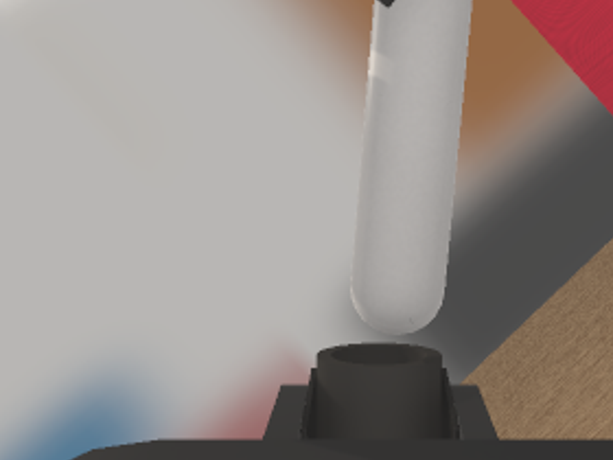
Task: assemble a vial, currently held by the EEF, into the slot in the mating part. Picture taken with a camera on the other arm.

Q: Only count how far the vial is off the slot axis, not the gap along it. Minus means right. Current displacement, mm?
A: -2.2 mm

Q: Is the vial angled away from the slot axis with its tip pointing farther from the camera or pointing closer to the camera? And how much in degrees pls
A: 1 deg farther
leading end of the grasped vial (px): (393, 332)
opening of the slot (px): (378, 354)
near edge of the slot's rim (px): (378, 364)
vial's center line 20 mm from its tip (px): (405, 199)
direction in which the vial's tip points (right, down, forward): [-0.09, 0.99, 0.10]
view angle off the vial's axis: 79 deg
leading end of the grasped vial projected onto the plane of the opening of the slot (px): (393, 355)
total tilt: 5 deg
